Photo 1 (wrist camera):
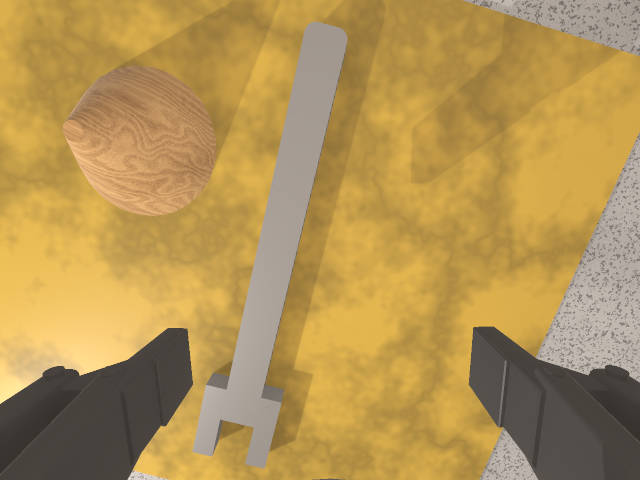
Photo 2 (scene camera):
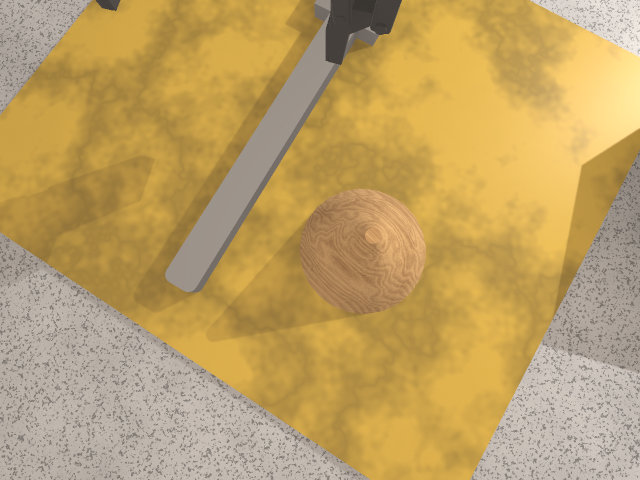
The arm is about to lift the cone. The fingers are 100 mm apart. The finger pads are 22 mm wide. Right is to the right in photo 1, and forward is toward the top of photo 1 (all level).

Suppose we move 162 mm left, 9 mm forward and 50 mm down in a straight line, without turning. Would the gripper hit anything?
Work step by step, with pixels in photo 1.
Path of the gripper's tip: [329, 356] to [15, 284]
Height above the table: 59 mm to 9 mm
Nothing is in the way.
Answer: No
